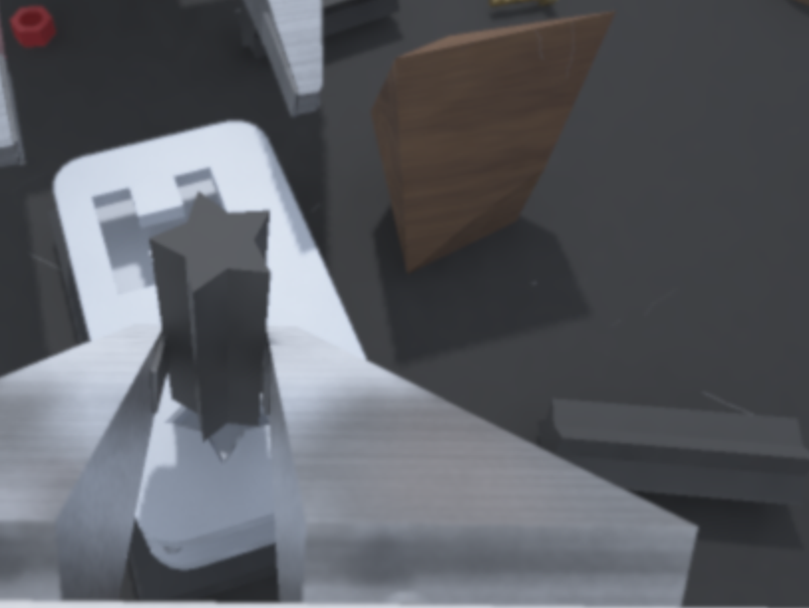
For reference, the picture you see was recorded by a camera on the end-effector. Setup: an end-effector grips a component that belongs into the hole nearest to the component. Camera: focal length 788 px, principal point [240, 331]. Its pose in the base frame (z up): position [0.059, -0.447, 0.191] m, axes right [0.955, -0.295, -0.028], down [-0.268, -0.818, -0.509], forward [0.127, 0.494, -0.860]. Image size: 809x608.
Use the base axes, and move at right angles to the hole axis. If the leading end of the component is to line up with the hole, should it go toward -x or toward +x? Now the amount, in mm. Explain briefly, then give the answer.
Move to the right ≈ 1.0 mm, along [0.98, -0.19, 0.00]
Move further from the camera ≈ 0.1 mm, along [0.19, 0.98, 0.00]
x: 1.0 × 0.98 + 0.1 × 0.19 = 1.0 mm
=> +x, 1.0 mm

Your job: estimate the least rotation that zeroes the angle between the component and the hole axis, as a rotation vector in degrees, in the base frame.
[0, -2, 0]

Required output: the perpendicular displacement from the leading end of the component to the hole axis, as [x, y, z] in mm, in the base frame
[1.1, -0.1, 0.0]

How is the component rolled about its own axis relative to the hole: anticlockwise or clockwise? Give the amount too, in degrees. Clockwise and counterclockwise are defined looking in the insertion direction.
Clockwise, 18°

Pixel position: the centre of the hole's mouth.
[225, 405]

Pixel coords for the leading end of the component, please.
[219, 400]

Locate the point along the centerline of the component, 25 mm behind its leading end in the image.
[218, 340]

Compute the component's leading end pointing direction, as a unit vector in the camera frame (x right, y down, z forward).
[-0.01, 0.52, 0.85]

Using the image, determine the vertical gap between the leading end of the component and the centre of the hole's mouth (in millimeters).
3.1 mm

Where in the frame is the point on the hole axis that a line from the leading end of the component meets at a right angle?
[224, 399]

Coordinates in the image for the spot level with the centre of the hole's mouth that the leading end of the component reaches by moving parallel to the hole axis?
[220, 406]

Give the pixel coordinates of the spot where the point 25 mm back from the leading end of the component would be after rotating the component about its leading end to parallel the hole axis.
[213, 342]

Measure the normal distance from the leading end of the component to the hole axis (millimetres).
1.1 mm
